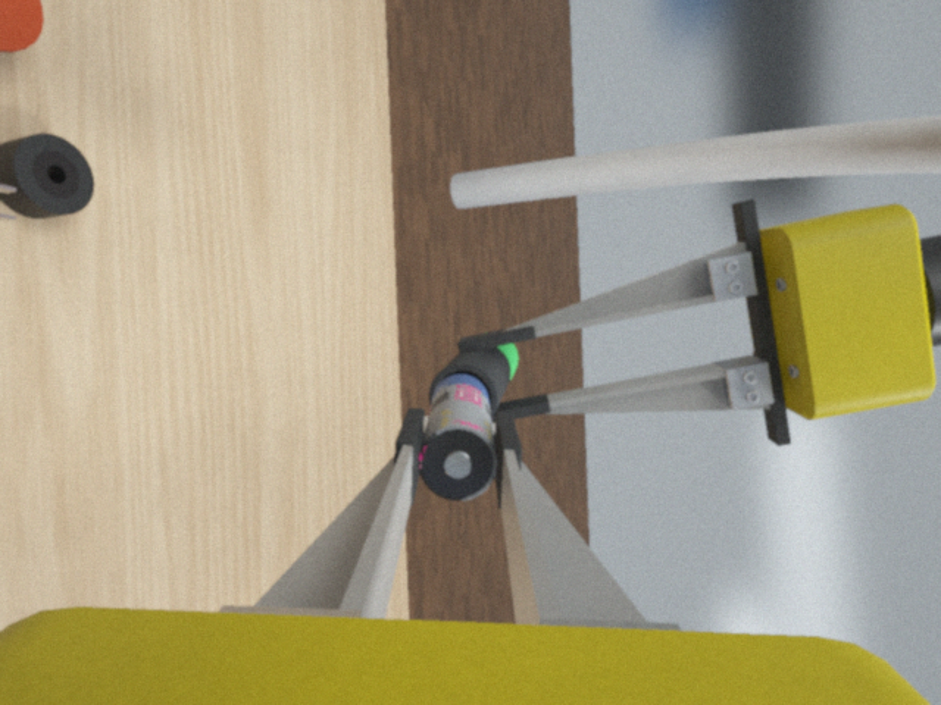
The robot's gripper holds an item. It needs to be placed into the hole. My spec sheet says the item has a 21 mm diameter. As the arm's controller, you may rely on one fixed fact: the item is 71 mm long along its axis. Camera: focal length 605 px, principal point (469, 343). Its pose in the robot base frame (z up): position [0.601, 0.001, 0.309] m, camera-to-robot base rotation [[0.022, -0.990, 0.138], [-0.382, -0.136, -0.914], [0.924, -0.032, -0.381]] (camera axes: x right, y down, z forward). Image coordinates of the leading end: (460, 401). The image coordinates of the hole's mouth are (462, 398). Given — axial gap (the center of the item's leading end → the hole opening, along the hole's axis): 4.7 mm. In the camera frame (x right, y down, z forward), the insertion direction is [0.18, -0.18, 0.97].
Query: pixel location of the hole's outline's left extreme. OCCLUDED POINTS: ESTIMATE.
(435, 396)
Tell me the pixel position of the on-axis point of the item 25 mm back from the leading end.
(459, 418)
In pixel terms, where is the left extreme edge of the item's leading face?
(432, 401)
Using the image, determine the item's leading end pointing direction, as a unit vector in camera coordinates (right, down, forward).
[0.00, -0.14, 0.99]
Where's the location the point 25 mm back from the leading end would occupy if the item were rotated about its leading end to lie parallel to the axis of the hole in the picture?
(446, 421)
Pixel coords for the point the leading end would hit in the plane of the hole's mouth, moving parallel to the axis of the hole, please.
(462, 397)
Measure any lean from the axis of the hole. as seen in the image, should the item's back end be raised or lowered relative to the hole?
it should be lowered.
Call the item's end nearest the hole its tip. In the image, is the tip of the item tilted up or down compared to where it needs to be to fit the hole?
down
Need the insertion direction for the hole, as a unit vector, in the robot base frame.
[0.31, -0.93, -0.20]
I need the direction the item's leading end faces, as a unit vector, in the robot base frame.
[0.28, -0.88, -0.38]
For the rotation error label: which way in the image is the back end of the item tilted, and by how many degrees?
Right, 11°
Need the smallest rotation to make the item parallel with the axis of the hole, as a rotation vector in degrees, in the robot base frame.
[-10, -4, 1]
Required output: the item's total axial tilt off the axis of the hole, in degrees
11
